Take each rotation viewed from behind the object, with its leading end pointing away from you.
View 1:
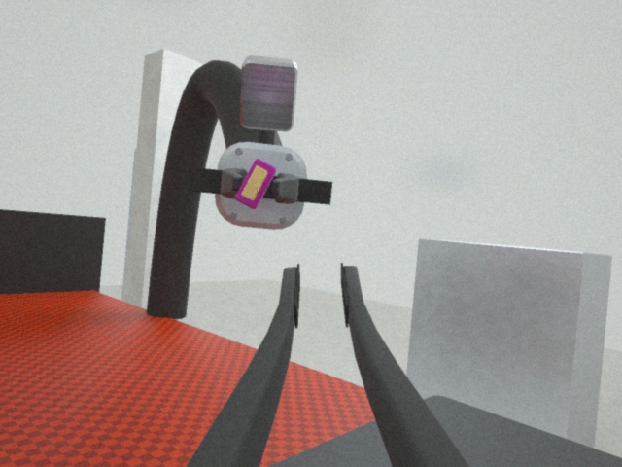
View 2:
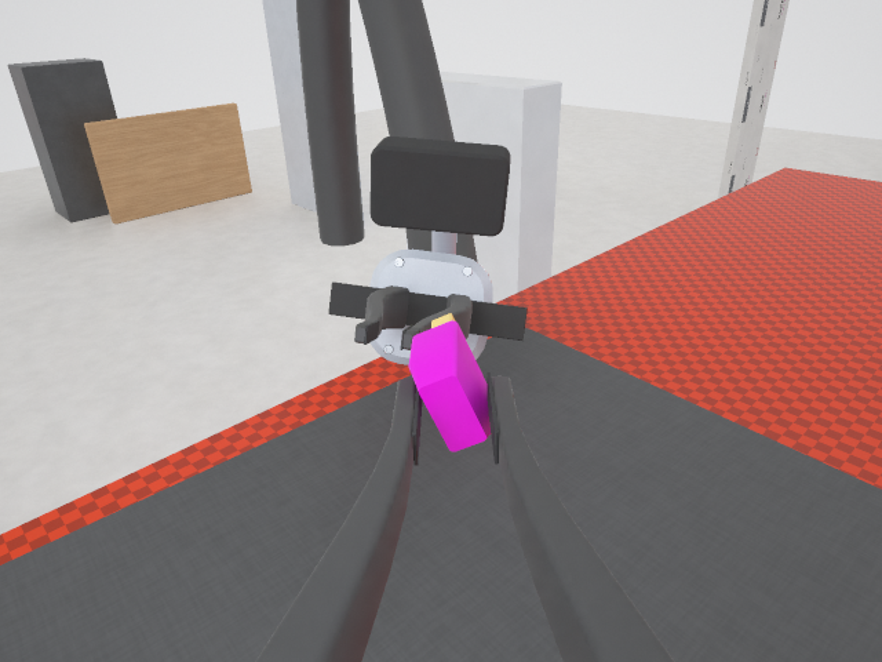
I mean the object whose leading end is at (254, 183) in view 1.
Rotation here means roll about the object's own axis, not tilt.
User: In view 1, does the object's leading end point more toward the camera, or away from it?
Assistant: Toward
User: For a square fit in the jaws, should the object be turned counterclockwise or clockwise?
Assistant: Clockwise
